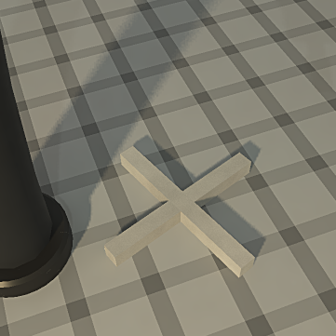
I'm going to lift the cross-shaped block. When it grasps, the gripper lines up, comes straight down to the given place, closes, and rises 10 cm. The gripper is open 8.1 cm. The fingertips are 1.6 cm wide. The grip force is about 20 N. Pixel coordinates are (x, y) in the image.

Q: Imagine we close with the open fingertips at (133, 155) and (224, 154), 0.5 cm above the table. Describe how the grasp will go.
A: A finger hits the cross-shaped block on the way in.
